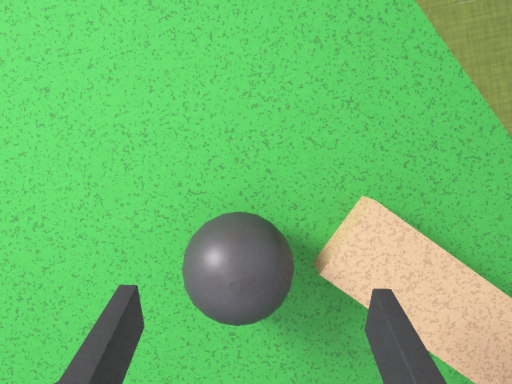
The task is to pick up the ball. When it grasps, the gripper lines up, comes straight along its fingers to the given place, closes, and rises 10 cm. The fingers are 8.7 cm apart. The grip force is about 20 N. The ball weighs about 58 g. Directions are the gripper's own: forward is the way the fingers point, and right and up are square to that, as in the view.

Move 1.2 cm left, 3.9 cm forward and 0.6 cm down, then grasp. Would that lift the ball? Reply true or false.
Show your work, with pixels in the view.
Open fingertips: (142, 258) and (319, 260)
Their height above the table: 3.6 cm
Way in: clear.
The fingers overlap it by 2.4 cm from their tips.
Width at the pads: 5.5 cm
Once gripped, the pads press on it about 10° from head-on.
Weight: about 58 g
Center of mass: (238, 266)
The pads can hold that.
Answer: true
